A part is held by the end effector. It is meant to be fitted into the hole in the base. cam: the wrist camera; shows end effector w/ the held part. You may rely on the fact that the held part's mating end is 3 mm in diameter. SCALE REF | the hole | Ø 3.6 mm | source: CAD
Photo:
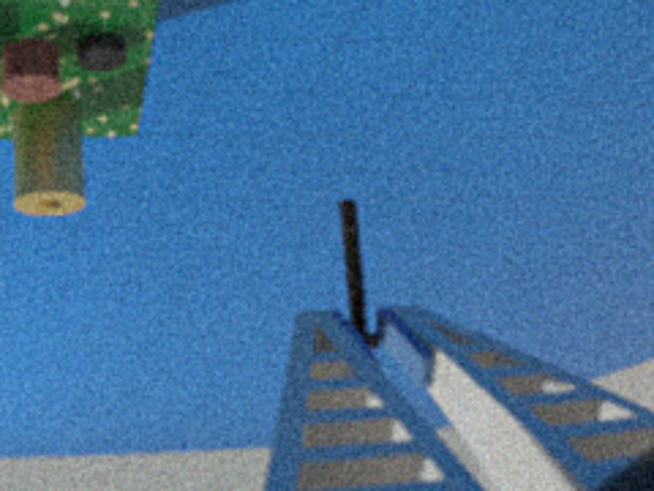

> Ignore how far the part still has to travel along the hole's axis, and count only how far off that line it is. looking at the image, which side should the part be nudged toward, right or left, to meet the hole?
left
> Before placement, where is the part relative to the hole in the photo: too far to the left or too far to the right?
It's too far to the right.
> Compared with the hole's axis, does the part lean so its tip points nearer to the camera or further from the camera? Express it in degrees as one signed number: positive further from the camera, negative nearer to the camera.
-6
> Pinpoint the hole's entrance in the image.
(49, 204)
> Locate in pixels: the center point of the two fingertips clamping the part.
(356, 321)
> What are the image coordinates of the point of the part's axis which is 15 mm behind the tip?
(357, 305)
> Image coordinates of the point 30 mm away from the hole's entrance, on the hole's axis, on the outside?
(56, 413)
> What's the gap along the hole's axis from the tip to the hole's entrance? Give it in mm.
2.3 mm
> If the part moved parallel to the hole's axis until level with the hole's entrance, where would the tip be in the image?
(345, 185)
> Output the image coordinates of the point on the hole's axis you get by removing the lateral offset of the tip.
(50, 219)
